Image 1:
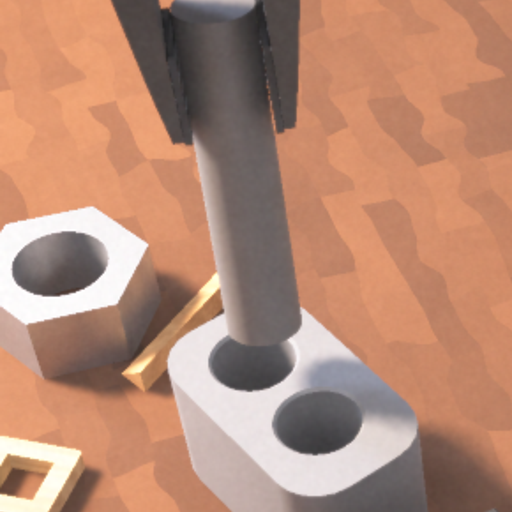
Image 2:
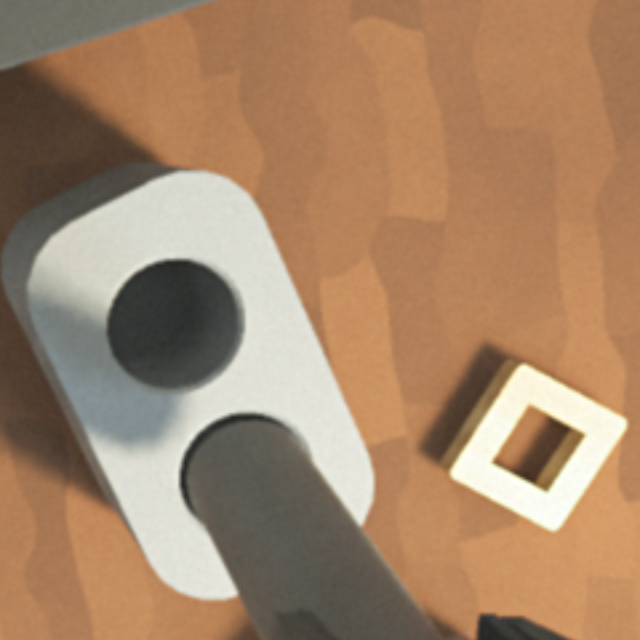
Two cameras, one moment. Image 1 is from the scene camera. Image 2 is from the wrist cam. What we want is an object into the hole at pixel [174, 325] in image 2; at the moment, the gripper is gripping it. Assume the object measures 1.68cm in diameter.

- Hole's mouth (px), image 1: (319, 420)
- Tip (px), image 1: (264, 324)
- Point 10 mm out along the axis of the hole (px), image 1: (314, 390)
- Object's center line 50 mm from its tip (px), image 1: (233, 132)
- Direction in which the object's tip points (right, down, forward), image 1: [-0.01, 0.78, 0.62]
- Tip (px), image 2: (247, 476)
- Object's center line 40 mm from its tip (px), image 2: (337, 624)
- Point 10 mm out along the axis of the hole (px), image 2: (191, 336)
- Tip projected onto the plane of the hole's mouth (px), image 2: (219, 450)
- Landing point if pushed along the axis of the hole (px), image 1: (273, 367)

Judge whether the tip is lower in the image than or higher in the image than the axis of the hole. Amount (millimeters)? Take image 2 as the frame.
Lower, 19.0 mm

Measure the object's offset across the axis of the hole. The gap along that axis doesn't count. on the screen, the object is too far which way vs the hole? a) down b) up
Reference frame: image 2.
a

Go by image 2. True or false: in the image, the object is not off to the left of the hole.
True

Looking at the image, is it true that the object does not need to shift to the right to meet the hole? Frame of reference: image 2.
Yes

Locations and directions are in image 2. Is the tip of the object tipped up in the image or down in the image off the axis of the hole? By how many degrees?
Up, 9 degrees

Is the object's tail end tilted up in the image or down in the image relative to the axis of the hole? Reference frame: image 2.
Down

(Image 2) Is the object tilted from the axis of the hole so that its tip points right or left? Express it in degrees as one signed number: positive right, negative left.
1

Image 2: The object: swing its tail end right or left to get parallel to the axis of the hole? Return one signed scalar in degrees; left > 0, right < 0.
-1
